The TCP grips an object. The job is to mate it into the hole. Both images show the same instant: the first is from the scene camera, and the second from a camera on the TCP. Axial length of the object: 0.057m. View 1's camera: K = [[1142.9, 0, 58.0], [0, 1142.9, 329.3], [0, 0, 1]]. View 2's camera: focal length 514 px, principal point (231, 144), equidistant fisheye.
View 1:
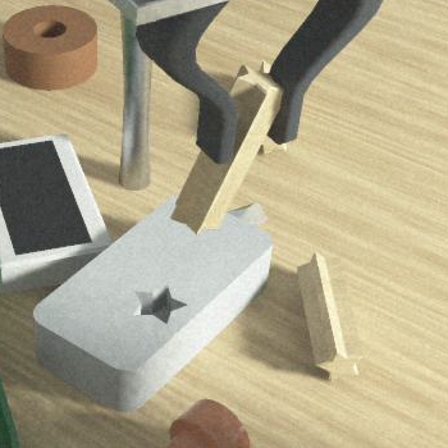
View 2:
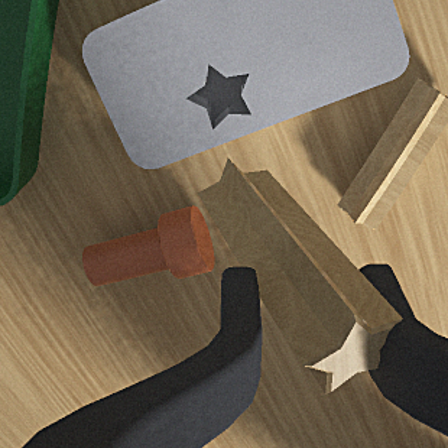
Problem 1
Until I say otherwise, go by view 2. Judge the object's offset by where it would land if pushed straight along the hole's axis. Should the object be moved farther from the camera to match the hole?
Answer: No
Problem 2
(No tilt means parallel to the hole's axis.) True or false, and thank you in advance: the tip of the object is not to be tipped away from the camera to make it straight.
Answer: False
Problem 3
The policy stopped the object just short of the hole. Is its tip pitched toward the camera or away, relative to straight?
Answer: Its tip is pitched toward the camera.
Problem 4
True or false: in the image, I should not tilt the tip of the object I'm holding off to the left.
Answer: True
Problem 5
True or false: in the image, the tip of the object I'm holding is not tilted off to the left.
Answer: False
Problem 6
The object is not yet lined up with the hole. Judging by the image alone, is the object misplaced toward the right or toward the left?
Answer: Toward the right
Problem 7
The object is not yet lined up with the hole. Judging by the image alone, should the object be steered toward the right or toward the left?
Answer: Toward the left
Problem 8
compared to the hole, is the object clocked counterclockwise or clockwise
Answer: clockwise
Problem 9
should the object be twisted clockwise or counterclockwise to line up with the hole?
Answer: counterclockwise
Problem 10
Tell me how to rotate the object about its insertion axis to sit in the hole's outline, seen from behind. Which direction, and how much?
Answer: Counterclockwise, 11 degrees
